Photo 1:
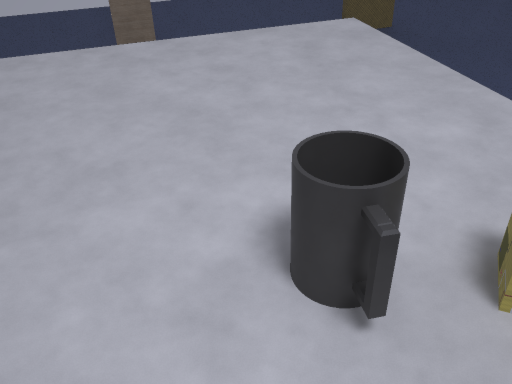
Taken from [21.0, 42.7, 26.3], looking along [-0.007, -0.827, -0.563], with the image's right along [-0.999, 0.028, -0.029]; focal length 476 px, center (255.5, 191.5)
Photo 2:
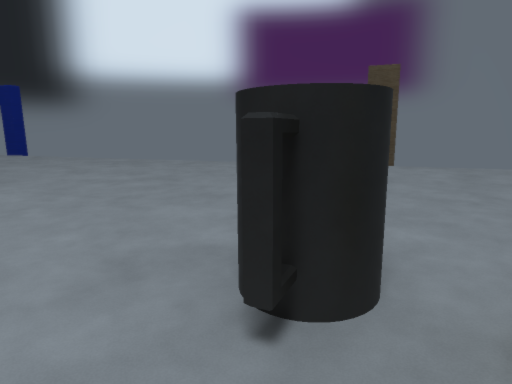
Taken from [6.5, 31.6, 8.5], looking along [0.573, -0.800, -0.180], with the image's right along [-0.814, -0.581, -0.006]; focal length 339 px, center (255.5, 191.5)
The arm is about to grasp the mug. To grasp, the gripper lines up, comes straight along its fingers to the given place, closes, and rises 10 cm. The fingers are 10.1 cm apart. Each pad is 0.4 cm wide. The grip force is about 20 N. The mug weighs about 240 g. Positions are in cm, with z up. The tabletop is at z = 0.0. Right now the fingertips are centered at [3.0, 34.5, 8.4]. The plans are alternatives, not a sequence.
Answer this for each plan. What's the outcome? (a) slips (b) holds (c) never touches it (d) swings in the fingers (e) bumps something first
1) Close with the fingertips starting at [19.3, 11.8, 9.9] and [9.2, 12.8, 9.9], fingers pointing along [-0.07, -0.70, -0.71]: a
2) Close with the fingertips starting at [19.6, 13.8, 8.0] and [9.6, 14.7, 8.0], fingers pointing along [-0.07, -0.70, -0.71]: b
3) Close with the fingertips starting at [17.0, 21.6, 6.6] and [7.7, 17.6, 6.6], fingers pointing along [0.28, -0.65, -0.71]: b
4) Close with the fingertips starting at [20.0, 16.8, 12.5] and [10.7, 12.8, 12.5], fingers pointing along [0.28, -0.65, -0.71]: c
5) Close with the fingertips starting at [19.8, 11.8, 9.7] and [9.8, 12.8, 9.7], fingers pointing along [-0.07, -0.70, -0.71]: a
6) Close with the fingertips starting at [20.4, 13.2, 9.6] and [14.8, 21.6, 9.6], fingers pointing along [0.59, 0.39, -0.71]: a
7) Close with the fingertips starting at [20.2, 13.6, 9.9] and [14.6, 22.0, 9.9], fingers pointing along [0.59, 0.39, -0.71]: a
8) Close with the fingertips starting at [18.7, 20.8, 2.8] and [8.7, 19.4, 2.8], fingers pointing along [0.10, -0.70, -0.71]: b
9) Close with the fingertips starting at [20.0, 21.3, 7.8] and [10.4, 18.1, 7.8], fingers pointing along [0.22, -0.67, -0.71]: b
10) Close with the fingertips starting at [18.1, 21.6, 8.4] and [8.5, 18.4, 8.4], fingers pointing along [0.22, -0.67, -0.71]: b
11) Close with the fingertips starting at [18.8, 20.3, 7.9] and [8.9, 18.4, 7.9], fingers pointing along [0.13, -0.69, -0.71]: b
